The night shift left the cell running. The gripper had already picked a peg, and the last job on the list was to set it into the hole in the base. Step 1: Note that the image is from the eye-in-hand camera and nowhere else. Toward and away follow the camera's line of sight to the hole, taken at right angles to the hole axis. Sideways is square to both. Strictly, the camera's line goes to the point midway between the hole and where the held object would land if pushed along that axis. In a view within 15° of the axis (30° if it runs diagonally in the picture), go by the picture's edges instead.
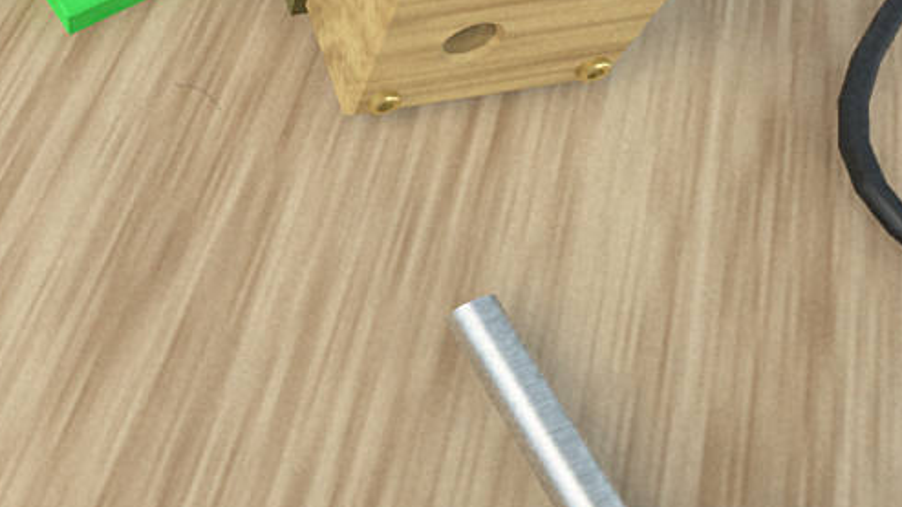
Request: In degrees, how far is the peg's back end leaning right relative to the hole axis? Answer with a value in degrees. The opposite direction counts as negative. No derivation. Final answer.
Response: +10
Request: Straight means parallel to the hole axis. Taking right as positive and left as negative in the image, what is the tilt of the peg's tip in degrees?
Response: -10°
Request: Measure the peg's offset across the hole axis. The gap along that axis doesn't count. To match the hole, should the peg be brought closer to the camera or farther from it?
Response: Closer
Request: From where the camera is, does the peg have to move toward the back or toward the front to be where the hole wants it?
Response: front
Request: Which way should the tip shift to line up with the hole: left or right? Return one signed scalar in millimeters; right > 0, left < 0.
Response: +15
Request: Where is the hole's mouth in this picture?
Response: [471, 43]
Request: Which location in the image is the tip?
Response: [470, 307]
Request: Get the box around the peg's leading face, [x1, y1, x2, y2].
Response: [444, 294, 496, 320]
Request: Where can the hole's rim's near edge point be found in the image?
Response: [467, 30]
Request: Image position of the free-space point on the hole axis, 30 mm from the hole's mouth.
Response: [548, 210]
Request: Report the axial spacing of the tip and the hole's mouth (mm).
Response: 39
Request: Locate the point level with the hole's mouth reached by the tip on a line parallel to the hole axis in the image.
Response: [388, 94]
